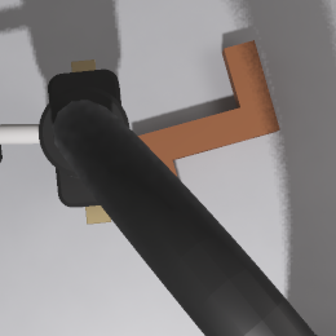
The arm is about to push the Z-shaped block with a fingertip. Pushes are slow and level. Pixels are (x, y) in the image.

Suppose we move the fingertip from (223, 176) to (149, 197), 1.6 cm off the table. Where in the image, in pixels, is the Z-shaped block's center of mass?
(205, 134)

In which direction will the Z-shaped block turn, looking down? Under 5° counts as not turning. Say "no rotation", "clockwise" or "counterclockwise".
clockwise
